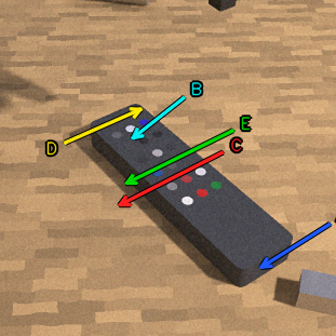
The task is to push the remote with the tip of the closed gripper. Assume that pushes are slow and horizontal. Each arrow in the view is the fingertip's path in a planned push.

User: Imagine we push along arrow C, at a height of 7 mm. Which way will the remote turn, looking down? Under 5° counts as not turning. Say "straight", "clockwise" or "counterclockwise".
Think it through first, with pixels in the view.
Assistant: The push goes from (222, 152) to (120, 204).
In the view, it goes mostly left.
The center of mass is at (182, 185).
The push's line passes above the center of mass.
Pushing left, above the center of mass, turns it counterclockwise.
Answer: counterclockwise
